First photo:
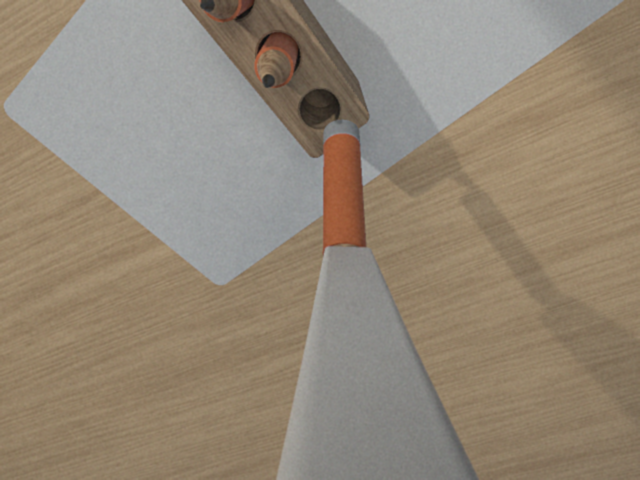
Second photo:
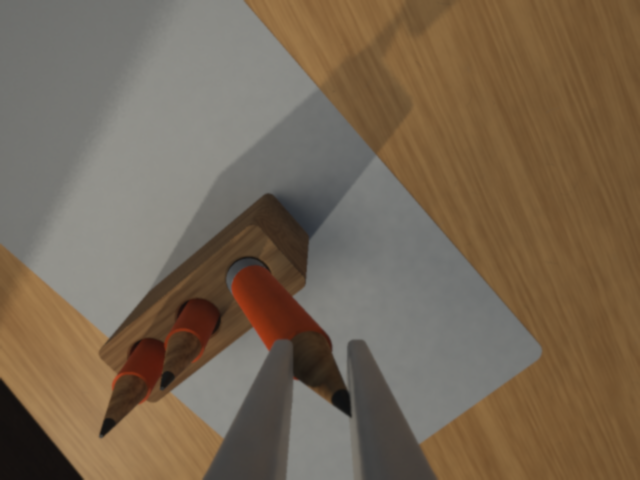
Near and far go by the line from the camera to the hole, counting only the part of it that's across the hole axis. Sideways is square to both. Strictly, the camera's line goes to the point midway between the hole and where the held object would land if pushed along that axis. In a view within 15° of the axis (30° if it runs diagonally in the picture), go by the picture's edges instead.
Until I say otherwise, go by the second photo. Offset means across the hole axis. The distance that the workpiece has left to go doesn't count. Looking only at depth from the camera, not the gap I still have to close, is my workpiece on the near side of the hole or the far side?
It's on the near side.

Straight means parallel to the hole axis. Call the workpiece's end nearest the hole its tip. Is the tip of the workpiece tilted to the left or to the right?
The tip is tilted to the left.

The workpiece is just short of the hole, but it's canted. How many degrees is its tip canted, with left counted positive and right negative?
+21°

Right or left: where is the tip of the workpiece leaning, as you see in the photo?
left

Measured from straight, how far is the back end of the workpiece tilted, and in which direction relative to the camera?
9°, toward the camera

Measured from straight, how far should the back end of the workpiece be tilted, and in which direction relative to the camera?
9°, away from the camera
